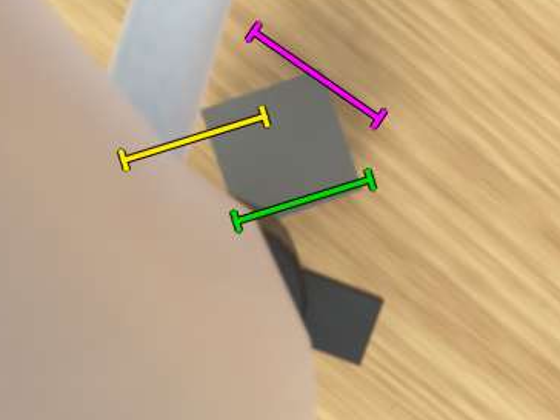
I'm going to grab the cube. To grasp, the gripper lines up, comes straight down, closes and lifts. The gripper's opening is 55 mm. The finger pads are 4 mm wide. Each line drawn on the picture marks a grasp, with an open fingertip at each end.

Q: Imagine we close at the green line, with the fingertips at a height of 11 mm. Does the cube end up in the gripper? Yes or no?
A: Yes
